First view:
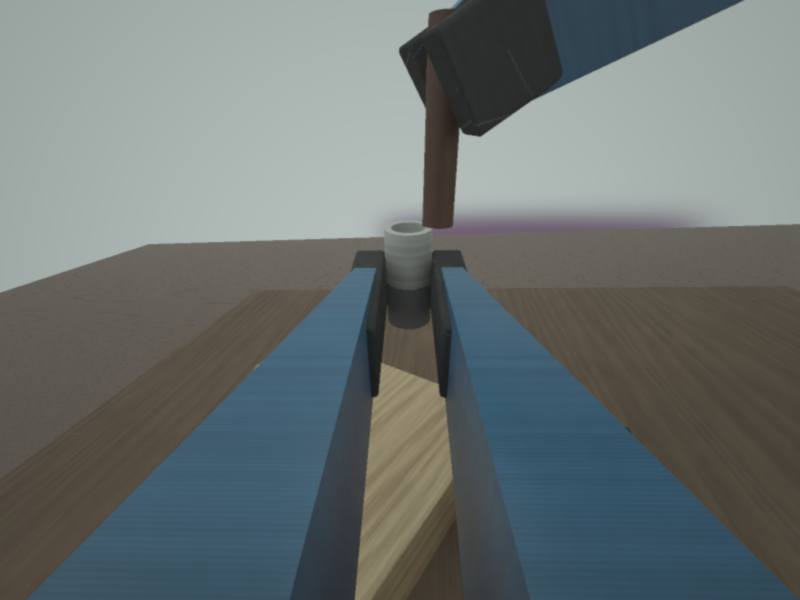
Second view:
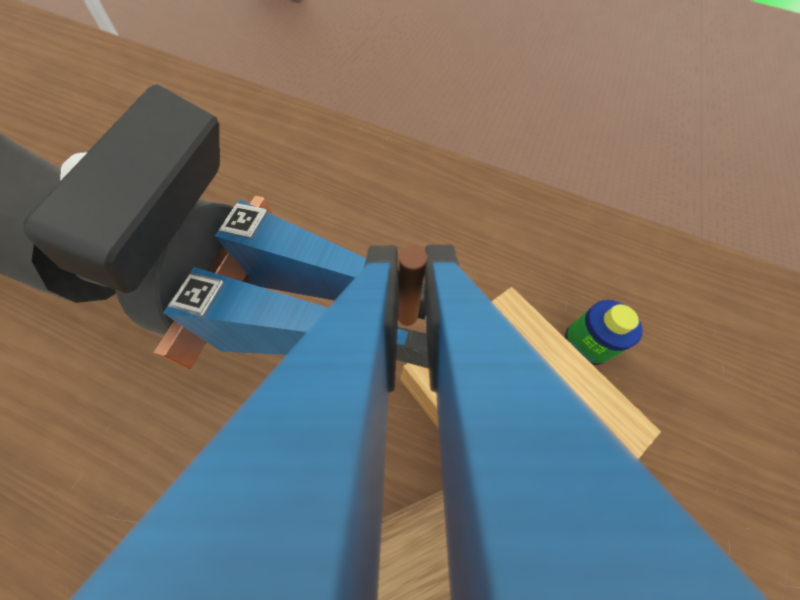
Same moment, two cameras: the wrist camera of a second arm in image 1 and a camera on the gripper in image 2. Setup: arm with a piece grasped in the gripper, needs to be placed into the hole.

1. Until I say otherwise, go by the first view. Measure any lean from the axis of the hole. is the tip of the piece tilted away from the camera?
no

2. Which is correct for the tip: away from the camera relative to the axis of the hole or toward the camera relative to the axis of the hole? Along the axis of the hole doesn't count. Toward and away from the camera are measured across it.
Toward
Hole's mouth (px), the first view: (408, 227)
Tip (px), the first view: (437, 225)
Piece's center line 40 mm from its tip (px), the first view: (447, 31)
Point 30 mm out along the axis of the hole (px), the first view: (407, 111)
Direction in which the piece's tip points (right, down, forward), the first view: [0.00, 0.90, 0.43]
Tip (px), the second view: (407, 316)
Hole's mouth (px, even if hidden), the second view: (443, 312)
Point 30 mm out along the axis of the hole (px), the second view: (449, 273)
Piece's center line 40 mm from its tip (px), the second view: (412, 261)
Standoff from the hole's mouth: 5 mm
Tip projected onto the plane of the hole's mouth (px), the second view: (407, 321)
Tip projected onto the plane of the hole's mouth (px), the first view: (436, 242)
